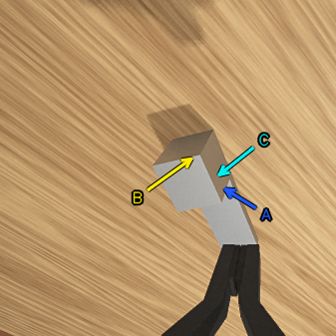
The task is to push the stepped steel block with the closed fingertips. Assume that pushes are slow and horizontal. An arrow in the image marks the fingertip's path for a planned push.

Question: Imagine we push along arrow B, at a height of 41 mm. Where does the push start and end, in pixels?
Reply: From [148, 189] to [191, 158]

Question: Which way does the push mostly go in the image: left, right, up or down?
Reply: right

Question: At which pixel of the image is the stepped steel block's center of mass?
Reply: [206, 185]

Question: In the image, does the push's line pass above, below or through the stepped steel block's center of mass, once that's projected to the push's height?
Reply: Above it

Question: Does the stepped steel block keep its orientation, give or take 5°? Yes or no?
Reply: No
